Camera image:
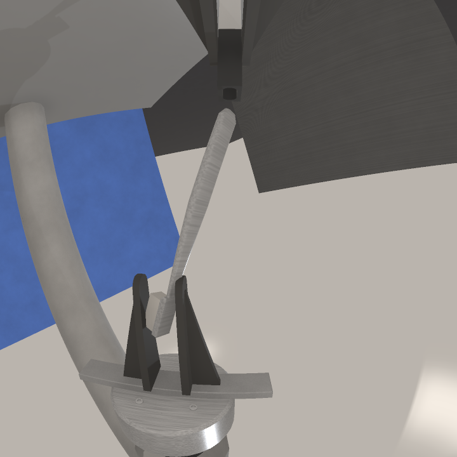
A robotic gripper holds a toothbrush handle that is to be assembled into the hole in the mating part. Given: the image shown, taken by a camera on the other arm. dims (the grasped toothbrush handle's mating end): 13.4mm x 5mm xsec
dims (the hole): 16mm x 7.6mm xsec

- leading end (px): (229, 111)
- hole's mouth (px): (229, 94)
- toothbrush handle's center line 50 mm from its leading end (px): (199, 202)
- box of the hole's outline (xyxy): [222, 87, 237, 99]
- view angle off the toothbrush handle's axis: 70°
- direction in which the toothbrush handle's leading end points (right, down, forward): [0.31, -0.95, -0.09]

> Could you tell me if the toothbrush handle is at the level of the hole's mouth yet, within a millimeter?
no
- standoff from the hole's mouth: 8.3 mm
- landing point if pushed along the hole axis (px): (230, 97)

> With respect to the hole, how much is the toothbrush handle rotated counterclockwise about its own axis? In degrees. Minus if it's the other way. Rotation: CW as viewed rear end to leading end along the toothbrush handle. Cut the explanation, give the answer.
31

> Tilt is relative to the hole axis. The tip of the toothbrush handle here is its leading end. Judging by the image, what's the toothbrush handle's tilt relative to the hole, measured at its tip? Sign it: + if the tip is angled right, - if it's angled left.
18°

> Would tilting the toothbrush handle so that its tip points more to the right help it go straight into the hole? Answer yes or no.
no

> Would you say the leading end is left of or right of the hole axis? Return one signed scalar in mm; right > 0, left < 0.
0.2

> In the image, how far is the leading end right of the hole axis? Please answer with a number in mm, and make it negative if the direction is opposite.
0.2

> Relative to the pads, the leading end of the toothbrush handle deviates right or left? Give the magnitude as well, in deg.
right, 18°

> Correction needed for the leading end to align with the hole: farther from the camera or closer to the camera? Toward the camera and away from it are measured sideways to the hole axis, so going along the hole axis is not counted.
closer

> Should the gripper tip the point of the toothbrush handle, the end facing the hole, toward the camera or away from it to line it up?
Toward the camera

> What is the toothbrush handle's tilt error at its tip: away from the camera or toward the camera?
The tip is off by 2° away from the camera.

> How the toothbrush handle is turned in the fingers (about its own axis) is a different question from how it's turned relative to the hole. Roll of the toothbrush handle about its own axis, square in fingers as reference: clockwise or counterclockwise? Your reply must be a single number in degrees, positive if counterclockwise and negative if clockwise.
30
